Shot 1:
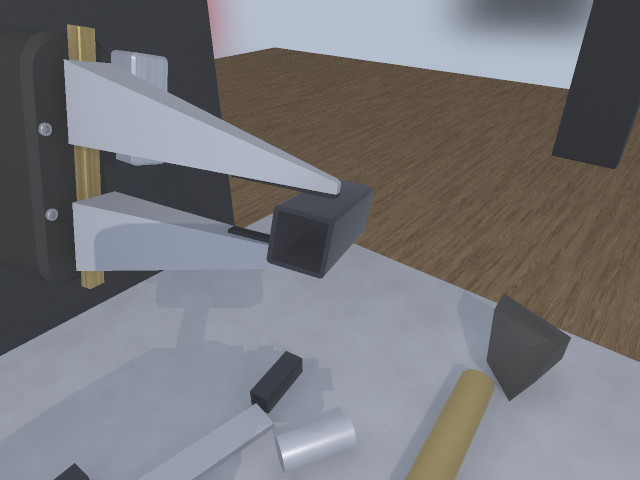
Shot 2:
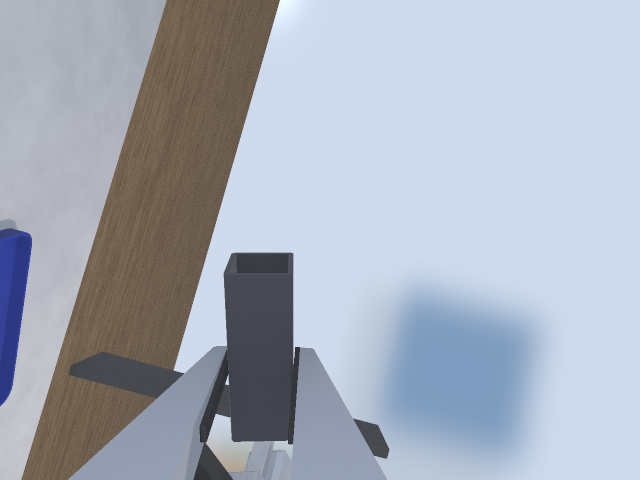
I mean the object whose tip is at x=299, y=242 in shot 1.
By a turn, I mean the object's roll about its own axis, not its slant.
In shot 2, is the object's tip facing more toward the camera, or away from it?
away
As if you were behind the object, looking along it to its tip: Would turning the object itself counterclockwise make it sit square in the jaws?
no
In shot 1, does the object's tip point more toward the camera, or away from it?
toward
